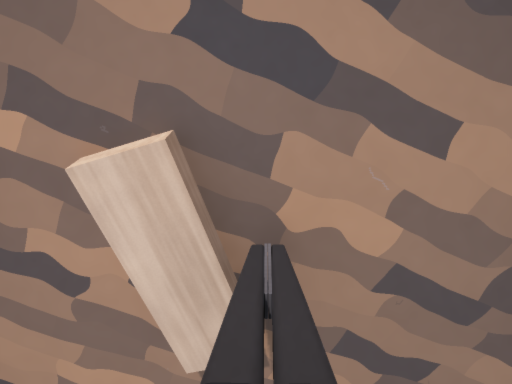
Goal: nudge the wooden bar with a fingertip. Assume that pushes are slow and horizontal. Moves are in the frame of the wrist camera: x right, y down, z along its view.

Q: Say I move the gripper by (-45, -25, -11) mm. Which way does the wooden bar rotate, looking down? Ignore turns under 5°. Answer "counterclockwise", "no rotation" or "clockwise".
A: counterclockwise
